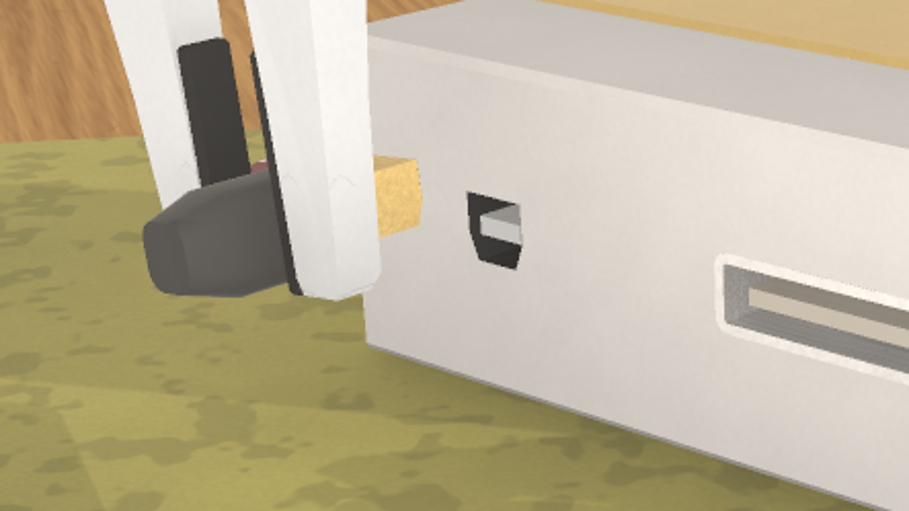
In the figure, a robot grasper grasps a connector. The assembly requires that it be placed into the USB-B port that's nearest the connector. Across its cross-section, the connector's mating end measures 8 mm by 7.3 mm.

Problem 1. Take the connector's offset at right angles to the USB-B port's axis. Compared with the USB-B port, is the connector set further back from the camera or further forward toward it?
Further forward

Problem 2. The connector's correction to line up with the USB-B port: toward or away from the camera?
Away

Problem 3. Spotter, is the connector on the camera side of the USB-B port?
Yes

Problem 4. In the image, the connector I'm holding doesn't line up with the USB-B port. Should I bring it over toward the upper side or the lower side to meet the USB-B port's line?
lower

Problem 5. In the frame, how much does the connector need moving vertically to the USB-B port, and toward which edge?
7 mm, toward the bottom edge

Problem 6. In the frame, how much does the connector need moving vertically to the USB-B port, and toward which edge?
7 mm, toward the bottom edge

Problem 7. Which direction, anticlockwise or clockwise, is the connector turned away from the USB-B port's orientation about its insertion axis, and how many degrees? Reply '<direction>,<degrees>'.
anticlockwise,6

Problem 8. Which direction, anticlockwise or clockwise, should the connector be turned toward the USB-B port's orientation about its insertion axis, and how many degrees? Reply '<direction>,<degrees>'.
clockwise,6
